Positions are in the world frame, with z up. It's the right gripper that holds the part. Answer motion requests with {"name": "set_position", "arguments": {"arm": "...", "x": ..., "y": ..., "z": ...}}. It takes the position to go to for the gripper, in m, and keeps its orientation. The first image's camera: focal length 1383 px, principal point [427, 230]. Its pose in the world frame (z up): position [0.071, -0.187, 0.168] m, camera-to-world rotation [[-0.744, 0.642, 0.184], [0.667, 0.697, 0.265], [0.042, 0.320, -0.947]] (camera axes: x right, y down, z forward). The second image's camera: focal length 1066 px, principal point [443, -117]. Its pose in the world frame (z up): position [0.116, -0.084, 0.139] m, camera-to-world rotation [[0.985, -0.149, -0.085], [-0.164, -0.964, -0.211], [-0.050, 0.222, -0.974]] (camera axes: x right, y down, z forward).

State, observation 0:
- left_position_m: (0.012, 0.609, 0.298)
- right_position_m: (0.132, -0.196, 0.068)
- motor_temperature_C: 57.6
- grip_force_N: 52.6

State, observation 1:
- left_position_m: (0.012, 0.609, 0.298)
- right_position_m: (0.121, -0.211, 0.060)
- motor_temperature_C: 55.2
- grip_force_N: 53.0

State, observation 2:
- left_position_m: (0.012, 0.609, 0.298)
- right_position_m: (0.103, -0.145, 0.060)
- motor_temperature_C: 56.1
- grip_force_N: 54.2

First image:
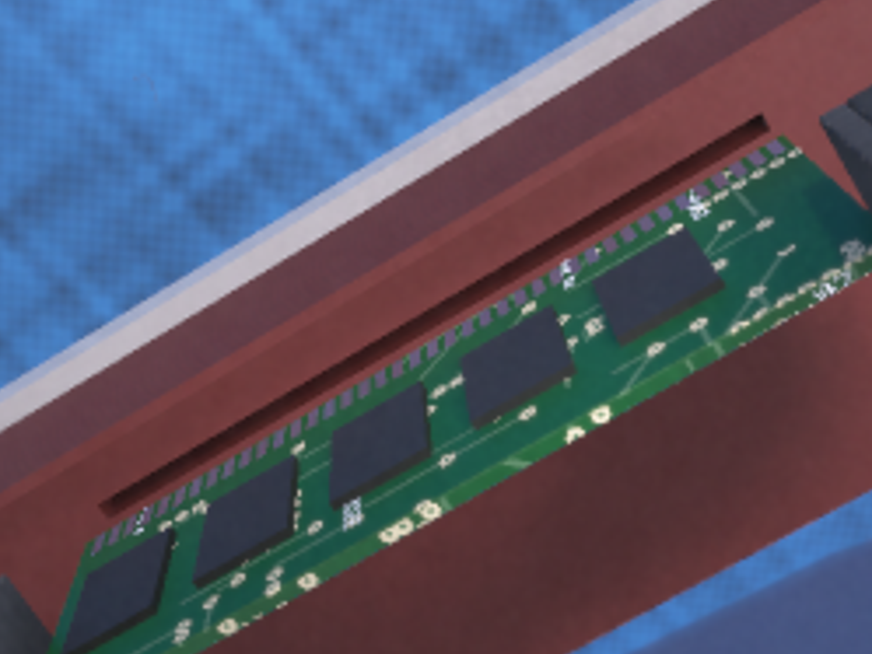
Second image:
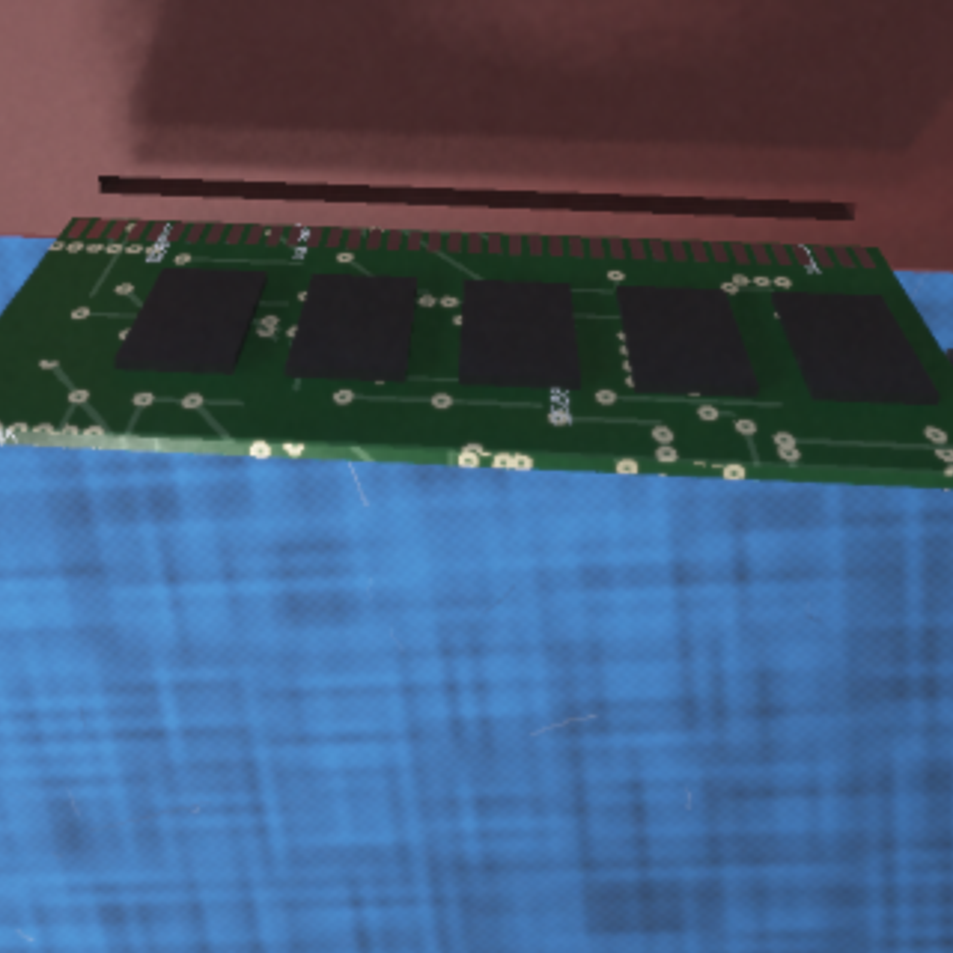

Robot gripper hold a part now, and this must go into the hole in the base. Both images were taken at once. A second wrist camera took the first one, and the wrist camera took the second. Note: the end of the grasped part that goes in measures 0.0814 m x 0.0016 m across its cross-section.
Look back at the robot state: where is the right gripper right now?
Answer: (0.103, -0.145, 0.060)
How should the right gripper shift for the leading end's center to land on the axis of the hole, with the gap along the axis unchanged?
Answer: {"name": "set_position", "arguments": {"arm": "right", "x": 0.103, "y": -0.145, "z": 0.060}}
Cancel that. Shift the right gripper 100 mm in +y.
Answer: {"name": "set_position", "arguments": {"arm": "right", "x": 0.103, "y": -0.045, "z": 0.060}}
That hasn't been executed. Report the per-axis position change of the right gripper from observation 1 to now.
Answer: (-0.018, 0.066, 0.000)
